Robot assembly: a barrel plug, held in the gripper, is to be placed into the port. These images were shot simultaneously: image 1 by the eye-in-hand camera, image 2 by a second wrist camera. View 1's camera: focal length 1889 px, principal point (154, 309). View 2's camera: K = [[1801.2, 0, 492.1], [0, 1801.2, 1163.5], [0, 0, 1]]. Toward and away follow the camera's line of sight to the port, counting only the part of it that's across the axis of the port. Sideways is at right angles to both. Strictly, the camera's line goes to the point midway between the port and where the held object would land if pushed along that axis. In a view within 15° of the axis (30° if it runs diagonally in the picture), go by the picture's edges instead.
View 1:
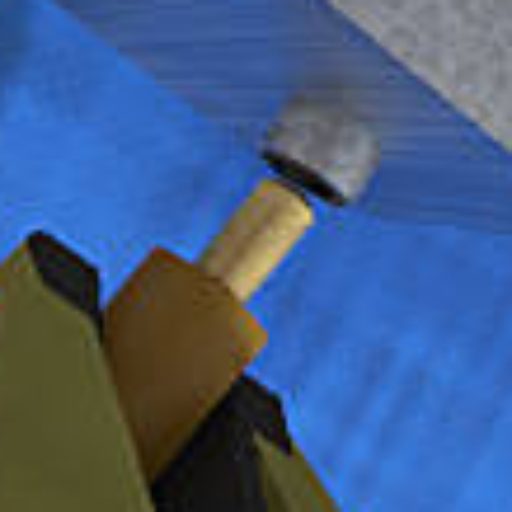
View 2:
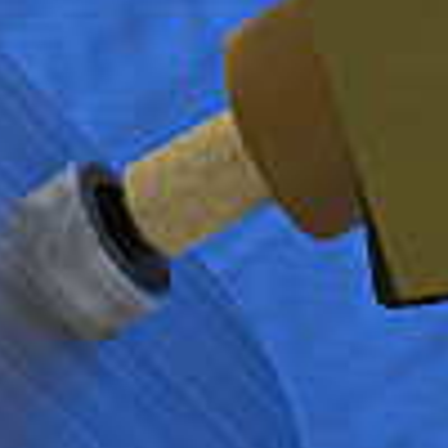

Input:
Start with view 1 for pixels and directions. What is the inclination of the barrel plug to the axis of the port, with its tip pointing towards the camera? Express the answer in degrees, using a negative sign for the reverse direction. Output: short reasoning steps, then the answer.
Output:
If it were straight, the barrel plug would be seen about 78° from end-on
It's seen about 75° from end-on
Its tail end leans 78 - 75 = 3° towards the camera, so its tip points away from the camera
Answer: -3
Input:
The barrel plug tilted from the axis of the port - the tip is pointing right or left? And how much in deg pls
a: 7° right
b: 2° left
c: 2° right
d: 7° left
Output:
a
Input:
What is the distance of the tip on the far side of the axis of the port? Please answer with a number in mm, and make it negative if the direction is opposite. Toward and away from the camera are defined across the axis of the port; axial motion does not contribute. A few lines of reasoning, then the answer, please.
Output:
View 1: tip at (293, 193), port at (303, 178)
View 2: tip at (143, 216), port at (126, 229)
Let g be the gap along the axis, d the offset away from view 1's camera, and s the offset to the right in view 1
s ≈ 0.0 mm
In view 1 it looks 1.4 mm out along the axis: 0.98 g + 0.21 d = 1.4
In view 2 it looks -0.1 mm across the axis (down is positive): 0.54 d - 0.84 s = -0.1
Solving: g = 1.5 mm, d = -0.2 mm
Answer: -0.2
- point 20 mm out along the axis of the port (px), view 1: (173, 382)
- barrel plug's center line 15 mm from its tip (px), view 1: (179, 332)
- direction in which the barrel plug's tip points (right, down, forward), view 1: [0.63, -0.76, 0.16]
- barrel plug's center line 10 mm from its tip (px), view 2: (273, 143)
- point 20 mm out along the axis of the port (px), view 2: (392, 48)
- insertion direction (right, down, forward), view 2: [-0.85, 0.30, 0.43]
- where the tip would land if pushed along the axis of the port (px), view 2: (125, 229)
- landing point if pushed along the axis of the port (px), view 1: (303, 178)
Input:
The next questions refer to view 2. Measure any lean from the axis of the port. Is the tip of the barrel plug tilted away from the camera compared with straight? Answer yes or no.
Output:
yes
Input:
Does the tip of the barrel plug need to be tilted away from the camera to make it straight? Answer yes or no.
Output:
no
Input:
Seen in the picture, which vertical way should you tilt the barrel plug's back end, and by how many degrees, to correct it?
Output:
Up, 4°
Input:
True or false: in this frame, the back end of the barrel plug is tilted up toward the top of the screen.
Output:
False
